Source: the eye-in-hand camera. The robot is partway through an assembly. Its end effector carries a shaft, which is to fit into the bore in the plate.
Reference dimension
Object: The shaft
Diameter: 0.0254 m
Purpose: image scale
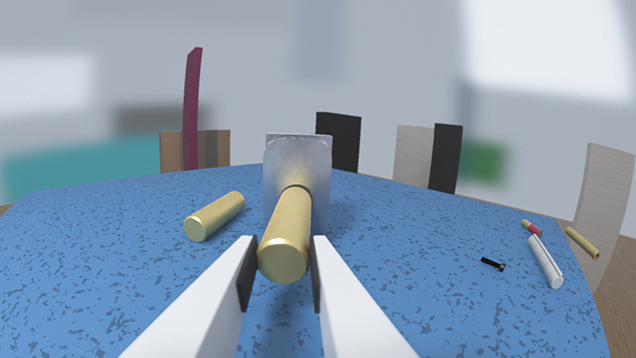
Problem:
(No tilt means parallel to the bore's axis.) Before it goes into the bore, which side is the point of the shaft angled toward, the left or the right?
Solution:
It's angled toward the right.
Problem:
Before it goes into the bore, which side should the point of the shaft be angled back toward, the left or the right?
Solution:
It should be angled back toward the left.
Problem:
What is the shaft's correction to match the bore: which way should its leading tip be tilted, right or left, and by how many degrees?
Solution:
Left, 2 degrees
